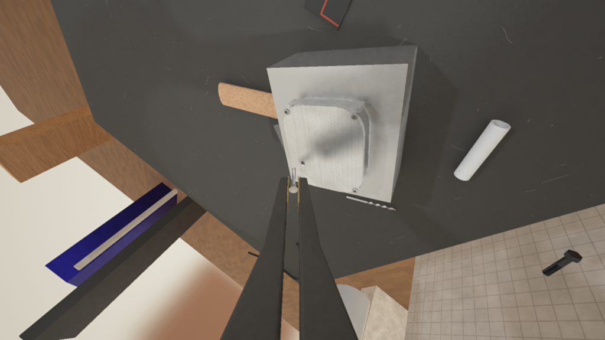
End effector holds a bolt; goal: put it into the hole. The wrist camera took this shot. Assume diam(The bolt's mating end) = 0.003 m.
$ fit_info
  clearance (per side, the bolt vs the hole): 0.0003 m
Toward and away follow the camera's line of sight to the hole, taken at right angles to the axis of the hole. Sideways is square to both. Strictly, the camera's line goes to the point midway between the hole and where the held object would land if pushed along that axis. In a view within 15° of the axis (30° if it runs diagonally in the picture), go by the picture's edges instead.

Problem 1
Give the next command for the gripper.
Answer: Swing the bolt's rear end 23° left and 16° away from the camera, pivoting on its leading end. Move the bolt 3.1 mm right and 5.2 mm towards the camera. Then guide it straight in.

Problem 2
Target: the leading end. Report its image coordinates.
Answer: [293, 168]

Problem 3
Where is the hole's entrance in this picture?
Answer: [302, 163]

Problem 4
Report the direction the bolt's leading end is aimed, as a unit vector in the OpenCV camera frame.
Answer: [-0.01, -0.64, 0.77]

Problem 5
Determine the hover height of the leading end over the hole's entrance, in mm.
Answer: 5.7 mm

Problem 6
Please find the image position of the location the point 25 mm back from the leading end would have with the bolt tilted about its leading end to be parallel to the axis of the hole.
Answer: [278, 187]

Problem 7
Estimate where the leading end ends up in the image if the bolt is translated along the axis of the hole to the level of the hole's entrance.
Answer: [297, 164]
